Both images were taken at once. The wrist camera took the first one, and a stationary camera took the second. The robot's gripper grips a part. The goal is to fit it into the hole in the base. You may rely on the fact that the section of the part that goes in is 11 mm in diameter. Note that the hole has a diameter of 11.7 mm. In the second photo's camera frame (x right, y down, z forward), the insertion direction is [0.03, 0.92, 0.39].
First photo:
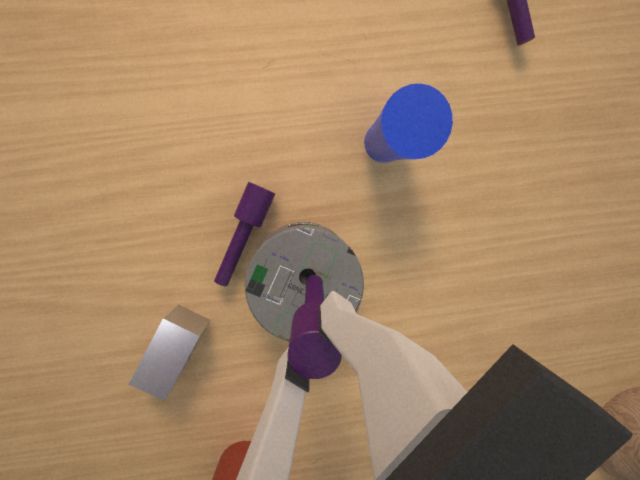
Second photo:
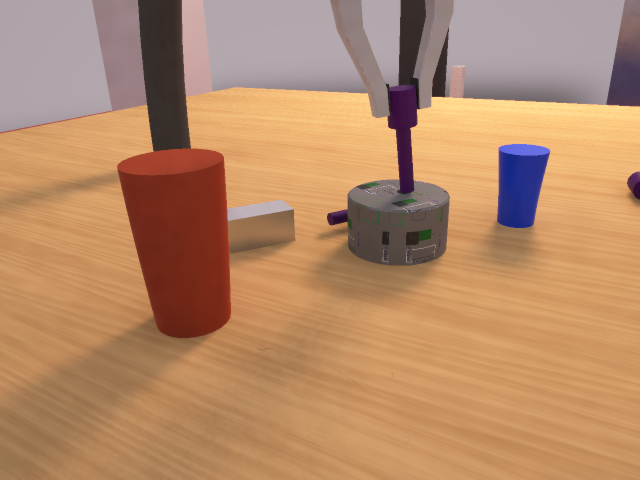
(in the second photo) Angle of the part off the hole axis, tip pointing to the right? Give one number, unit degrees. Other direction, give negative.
5
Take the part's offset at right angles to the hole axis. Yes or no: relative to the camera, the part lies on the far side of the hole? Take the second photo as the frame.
No
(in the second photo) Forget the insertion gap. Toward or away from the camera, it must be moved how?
Away from the camera
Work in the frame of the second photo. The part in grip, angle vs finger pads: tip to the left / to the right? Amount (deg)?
0°
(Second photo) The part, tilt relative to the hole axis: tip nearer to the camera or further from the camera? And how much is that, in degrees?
3° further
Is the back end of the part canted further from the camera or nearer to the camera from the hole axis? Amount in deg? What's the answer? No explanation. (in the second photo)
3° nearer
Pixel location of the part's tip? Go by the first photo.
[314, 282]
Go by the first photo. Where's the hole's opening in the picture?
[307, 277]
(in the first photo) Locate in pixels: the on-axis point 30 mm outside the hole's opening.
[309, 291]
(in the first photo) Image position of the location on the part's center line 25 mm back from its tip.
[314, 299]
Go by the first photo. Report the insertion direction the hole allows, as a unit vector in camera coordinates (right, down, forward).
[-0.06, -0.12, 0.99]
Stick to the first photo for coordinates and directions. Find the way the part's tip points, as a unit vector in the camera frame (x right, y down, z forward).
[0.00, -0.21, 0.98]
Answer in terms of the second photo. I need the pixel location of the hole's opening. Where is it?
[404, 191]
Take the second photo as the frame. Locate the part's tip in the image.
[407, 190]
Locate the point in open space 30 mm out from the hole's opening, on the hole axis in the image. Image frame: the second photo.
[405, 154]
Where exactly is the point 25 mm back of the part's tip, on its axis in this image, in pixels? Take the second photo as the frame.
[405, 159]
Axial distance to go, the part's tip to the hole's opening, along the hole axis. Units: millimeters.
3 mm
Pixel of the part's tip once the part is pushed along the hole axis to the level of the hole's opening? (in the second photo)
[407, 193]
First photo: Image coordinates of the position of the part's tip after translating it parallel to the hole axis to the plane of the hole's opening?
[314, 281]
